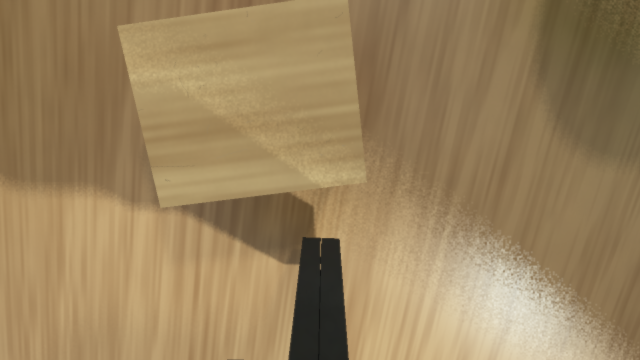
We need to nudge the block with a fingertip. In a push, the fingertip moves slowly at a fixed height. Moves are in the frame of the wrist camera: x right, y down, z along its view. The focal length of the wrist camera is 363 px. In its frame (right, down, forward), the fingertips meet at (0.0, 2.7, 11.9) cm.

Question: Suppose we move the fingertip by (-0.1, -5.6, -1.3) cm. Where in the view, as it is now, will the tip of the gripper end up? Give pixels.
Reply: (318, 82)

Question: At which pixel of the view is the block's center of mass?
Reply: (264, 104)

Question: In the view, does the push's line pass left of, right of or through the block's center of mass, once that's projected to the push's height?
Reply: Right of it

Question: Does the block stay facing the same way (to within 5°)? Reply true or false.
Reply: false
